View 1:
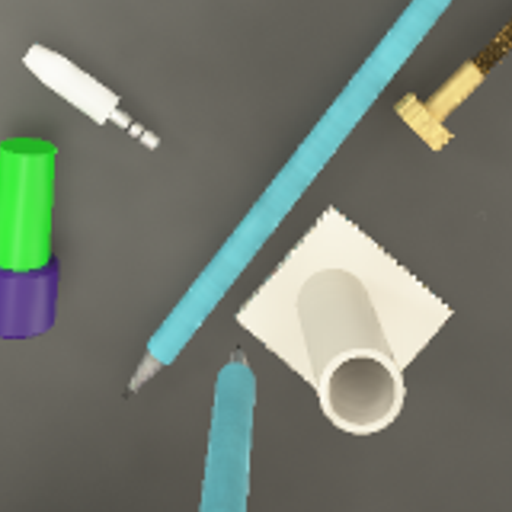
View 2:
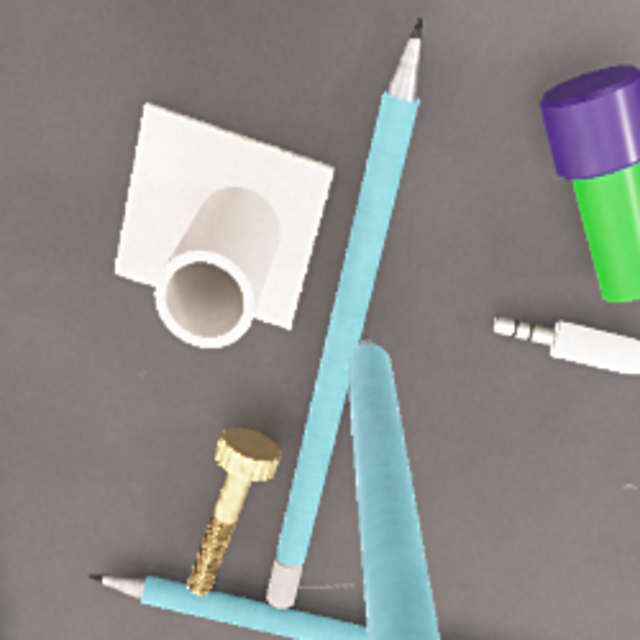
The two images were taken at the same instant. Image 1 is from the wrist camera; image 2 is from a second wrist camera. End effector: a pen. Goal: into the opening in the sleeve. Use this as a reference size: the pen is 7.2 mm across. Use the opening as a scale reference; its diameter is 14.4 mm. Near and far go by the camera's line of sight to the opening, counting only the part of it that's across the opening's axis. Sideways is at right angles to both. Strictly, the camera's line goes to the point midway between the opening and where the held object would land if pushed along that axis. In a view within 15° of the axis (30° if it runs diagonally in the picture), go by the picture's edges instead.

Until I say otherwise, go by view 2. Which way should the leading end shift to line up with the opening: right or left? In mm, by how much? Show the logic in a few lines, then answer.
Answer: Leading end at (365, 338), opening at (205, 300)
Gap along the axis ≈ 10.6 mm
Pushed straight in, it lands at (368, 317)
Its miss has a component of 161.6 px right
Scale that way ≈ 5.59 px/mm
Offset = 161.6 / 5.59 = 28.9 mm
Final answer: 28.9 mm left
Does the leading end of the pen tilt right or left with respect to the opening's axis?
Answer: Left
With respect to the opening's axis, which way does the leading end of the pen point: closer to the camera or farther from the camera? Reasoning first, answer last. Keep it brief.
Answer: Leading end at (365, 338)
50 mm back along its center line: (379, 449)
If it were straight, that would be at (347, 471)
The difference has a component of 30.0 px closer to the camera
At about 6.44 px/mm, that's 30.0 / 6.44 = 4.7 mm
Its rear end leans asin(4.7 / 50) = 5° that way, so its leading end points farther from the camera
Final answer: Farther
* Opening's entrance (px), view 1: (361, 391)
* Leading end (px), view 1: (239, 346)
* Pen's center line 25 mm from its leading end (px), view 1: (233, 411)
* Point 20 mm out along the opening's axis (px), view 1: (378, 441)
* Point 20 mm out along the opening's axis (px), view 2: (185, 341)
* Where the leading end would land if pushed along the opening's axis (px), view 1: (236, 323)
